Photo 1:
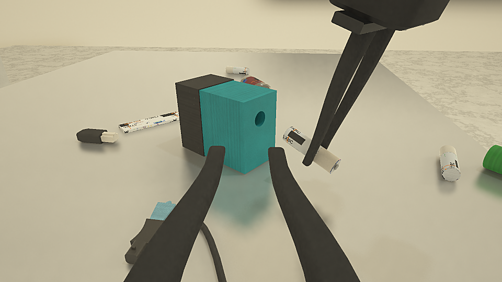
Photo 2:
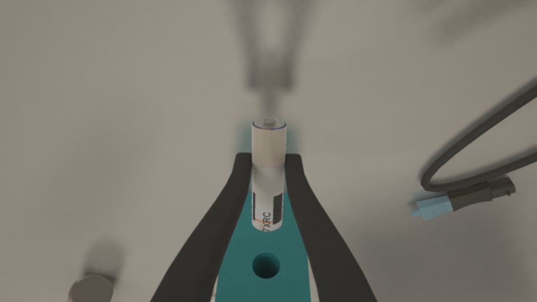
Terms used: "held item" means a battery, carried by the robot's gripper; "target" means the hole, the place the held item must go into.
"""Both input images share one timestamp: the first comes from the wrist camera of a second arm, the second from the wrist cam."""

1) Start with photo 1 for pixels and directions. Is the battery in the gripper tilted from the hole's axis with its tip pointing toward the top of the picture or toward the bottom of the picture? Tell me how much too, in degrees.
Up, 16°
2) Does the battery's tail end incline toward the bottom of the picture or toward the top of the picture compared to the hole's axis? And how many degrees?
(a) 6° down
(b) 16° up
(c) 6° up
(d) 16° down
d
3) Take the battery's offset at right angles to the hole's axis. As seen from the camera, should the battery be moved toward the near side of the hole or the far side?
near
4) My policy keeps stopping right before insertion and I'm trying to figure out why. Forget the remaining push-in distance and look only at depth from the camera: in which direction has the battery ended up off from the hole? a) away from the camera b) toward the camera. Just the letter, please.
a
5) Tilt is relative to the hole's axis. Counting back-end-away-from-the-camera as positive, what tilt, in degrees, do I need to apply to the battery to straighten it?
-9 degrees
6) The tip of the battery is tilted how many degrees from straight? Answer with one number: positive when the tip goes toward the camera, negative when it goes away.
+9°
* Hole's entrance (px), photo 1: (260, 119)
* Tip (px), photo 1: (287, 133)
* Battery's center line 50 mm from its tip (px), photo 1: (335, 166)
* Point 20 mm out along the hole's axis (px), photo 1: (277, 124)
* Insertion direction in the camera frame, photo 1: [-0.75, -0.28, 0.59]
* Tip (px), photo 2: (267, 222)
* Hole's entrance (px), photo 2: (266, 265)
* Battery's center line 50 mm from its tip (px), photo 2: (269, 122)
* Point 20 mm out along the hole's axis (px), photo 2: (266, 244)
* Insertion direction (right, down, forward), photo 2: [-0.03, 0.74, 0.67]
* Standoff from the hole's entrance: 31.1 mm
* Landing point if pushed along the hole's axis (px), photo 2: (266, 256)
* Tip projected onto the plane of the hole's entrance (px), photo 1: (260, 124)
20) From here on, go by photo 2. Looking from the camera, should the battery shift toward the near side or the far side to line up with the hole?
Near side
